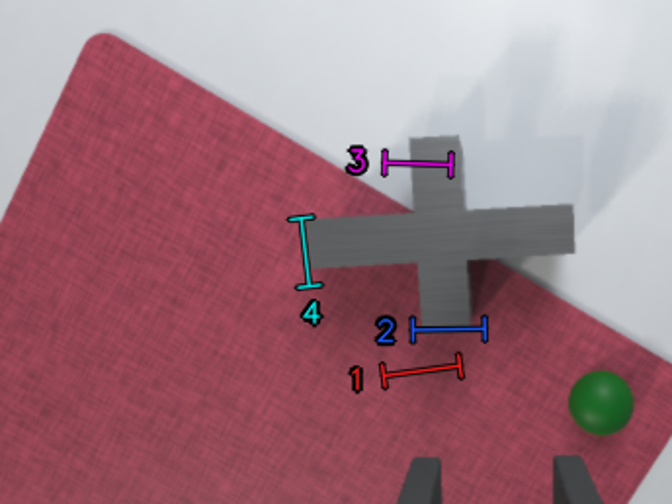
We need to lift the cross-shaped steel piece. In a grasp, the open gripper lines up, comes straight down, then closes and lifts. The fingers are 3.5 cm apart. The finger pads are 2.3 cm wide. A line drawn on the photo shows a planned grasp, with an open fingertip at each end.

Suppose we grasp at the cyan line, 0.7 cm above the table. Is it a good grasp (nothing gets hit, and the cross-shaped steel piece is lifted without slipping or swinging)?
No.
